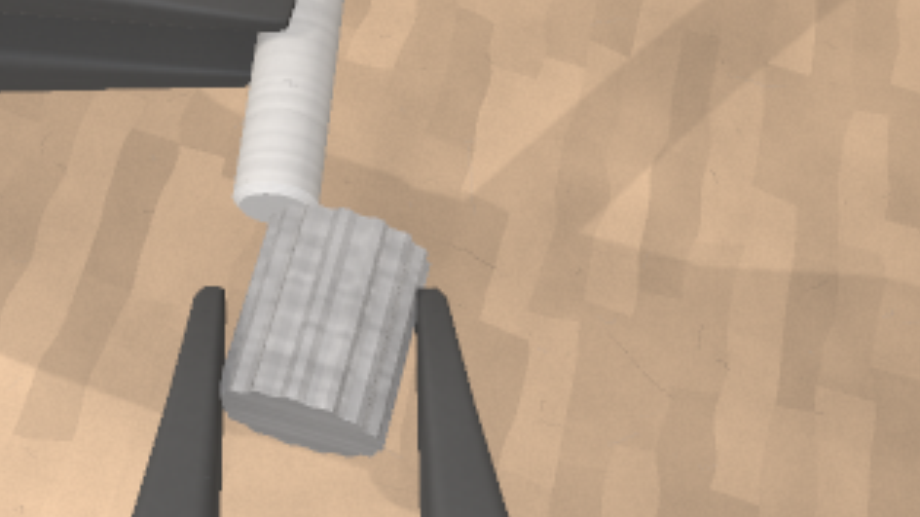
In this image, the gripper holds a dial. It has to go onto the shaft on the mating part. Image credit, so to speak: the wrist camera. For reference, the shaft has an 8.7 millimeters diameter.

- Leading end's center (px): (349, 242)
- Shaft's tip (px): (274, 209)
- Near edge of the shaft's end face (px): (275, 194)
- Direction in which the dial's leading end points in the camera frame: [0.27, -0.84, 0.47]
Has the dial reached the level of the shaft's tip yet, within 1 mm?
No
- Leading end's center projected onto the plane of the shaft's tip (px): (359, 153)
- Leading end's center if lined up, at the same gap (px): (263, 292)
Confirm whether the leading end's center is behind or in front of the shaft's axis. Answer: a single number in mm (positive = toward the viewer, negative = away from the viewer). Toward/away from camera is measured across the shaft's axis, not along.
14.3
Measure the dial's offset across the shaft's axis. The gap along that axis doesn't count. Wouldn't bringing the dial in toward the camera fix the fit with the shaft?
No
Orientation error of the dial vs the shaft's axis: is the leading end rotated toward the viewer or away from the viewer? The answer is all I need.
Toward
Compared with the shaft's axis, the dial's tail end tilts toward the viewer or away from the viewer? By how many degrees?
Away, 2 degrees
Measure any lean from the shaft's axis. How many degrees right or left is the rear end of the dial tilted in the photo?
9° left.
